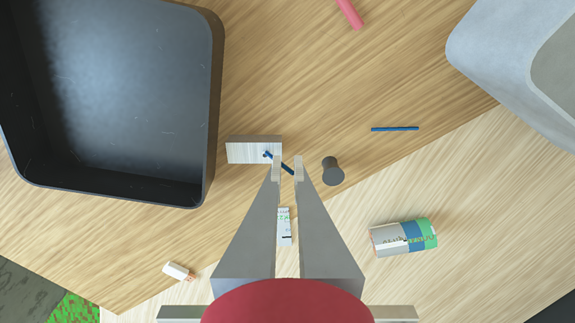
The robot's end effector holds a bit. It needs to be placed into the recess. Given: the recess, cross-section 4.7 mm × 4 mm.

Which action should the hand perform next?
Swing the bit's rear end 32 degrees to the left and 8 degrees away from the viewer, pivoting on its tip. Move the bit 0.7 mm to the left and 4.3 mm away from the viewer. Then slide it straight in.
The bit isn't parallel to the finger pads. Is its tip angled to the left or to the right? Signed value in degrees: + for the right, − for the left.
-33
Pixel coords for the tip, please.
(266, 152)
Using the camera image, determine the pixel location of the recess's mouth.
(264, 155)
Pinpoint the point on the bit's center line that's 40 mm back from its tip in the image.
(292, 172)
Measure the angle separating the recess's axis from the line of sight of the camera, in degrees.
29 degrees
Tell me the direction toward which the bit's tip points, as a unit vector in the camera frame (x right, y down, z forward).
[-0.54, -0.40, 0.74]
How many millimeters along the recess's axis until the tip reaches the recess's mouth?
2.0 mm
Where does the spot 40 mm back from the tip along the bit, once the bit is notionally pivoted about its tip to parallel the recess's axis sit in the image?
(262, 178)
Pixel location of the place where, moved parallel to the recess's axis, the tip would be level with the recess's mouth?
(266, 151)
